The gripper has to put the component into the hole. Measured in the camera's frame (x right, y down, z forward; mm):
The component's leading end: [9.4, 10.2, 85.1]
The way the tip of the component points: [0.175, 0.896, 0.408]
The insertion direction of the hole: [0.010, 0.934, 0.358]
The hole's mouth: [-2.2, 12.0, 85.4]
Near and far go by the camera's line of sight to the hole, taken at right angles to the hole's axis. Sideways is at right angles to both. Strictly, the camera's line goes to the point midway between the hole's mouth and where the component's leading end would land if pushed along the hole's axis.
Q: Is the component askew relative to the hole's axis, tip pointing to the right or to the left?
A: right
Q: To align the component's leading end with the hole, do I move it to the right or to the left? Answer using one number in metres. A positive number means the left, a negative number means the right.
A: 0.0115
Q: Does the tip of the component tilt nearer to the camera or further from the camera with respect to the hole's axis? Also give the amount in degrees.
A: 4° further
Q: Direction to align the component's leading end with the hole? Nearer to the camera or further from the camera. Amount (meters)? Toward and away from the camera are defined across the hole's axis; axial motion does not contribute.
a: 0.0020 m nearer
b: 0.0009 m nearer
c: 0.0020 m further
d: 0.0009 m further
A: b
